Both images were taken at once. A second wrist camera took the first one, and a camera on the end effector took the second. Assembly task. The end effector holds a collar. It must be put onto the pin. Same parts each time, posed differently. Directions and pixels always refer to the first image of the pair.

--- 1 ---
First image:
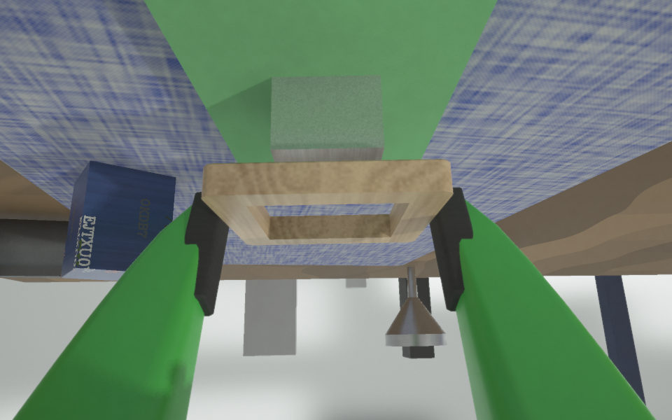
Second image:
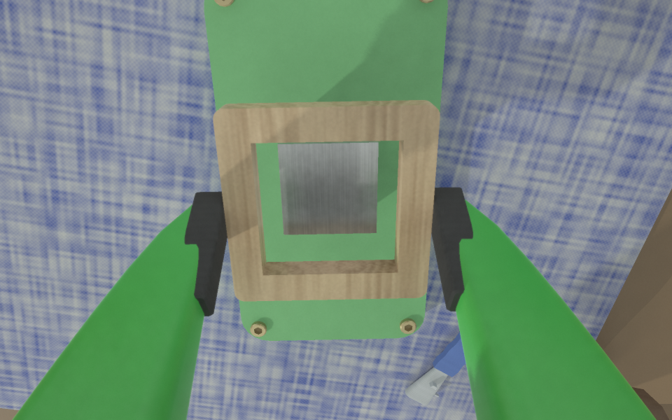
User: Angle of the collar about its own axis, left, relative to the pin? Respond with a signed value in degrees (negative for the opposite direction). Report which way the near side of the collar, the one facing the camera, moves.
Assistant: 0

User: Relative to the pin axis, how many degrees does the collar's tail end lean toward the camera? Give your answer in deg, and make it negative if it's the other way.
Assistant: 0

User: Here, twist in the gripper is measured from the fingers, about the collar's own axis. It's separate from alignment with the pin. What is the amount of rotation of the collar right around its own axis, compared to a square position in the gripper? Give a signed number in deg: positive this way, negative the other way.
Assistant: 0

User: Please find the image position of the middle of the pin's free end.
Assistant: (328, 168)

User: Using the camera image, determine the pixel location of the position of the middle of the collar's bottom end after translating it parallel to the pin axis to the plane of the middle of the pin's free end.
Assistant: (328, 168)

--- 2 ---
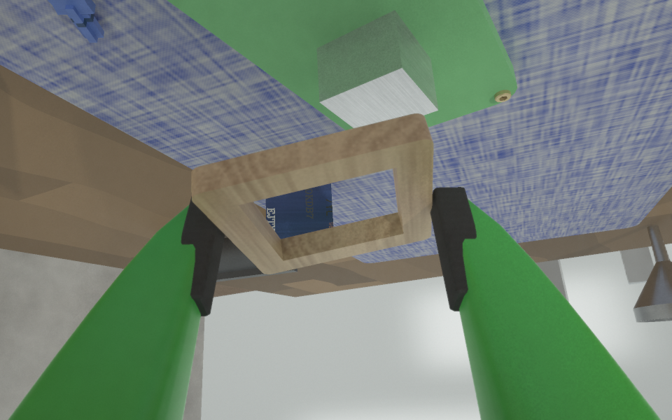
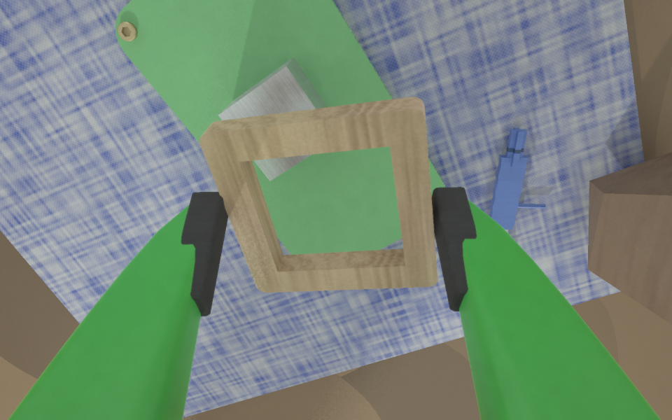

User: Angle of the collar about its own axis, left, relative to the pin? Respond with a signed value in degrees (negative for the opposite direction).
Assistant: -24

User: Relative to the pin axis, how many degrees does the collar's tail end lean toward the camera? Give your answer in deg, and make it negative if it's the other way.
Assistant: 9

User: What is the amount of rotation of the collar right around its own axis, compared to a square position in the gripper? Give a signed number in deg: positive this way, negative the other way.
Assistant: -10

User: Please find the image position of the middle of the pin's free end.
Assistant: (380, 106)

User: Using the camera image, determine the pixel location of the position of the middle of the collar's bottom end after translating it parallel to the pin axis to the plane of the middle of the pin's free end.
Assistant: (321, 89)
